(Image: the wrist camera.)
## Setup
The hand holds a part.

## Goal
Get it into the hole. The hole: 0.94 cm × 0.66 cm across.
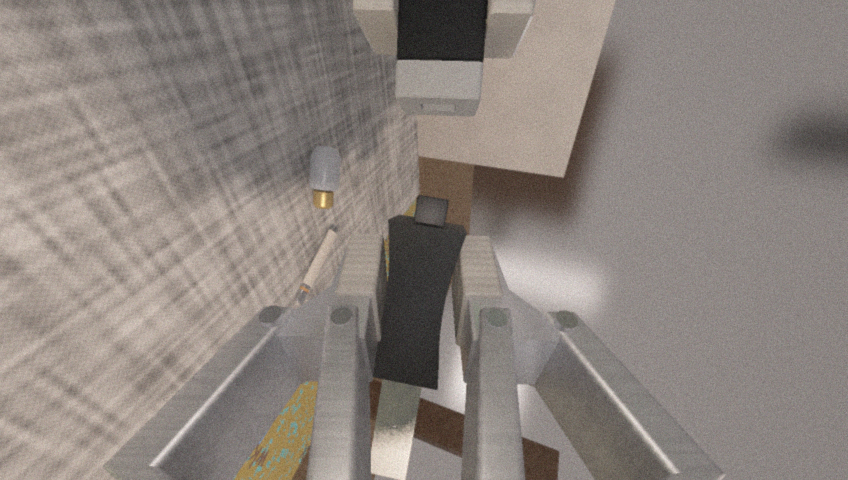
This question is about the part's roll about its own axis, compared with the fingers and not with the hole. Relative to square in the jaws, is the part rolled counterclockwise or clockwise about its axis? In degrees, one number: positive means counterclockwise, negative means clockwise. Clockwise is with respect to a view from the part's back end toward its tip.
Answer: 5

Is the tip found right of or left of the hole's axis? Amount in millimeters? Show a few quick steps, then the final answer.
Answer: Tip at (433, 197), hole at (438, 107)
Gap along the axis ≈ 24.1 mm
Pushed straight in, it lands at (438, 109)
Its miss has a component of 0.6 px right
Scale that way ≈ 3.66 px/mm
Offset = 0.6 / 3.66 = 0.2 mm
Answer: Right, 0.2 mm

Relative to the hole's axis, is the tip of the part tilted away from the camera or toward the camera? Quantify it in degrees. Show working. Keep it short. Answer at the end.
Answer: If it were straight, the part would be seen about 91° from end-on
It's seen about 91° from end-on
Its back end leans 91 - 91 = 0°
Answer: 0°

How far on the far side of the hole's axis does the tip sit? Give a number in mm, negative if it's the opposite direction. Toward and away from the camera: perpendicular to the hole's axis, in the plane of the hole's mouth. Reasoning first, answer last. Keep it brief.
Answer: Tip at (433, 197), hole at (438, 107)
Gap along the axis ≈ 24.1 mm
Pushed straight in, it lands at (438, 109)
Its miss has a component of 1.7 px away from the camera
Scale that way ≈ 0.96 px/mm
Offset = 1.7 / 0.96 = 1.8 mm
Answer: 1.8

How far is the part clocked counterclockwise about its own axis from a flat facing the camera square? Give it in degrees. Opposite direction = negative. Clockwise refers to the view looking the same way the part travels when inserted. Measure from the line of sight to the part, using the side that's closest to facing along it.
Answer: 2

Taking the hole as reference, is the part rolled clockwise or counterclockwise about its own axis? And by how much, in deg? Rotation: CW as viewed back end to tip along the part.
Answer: 0°
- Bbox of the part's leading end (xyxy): [418, 194, 448, 200]
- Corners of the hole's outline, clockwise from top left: (420, 103), (456, 104), (455, 111), (422, 110)
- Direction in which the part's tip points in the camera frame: [0.16, -0.98, -0.15]
